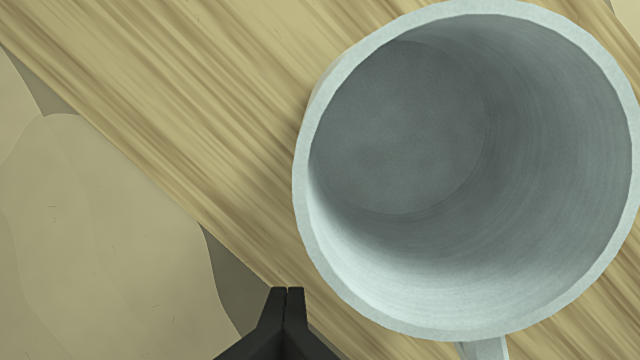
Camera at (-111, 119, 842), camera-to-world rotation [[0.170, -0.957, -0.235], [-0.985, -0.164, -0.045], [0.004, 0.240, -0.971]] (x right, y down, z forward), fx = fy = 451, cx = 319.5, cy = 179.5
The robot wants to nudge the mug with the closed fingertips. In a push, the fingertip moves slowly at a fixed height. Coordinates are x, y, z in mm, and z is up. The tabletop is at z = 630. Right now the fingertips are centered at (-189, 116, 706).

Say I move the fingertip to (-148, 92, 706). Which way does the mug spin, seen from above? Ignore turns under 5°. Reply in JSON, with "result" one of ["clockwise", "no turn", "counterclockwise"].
{"result": "clockwise"}

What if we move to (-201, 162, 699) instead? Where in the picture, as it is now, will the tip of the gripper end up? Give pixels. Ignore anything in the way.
(151, 308)

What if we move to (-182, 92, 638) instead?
(347, 228)
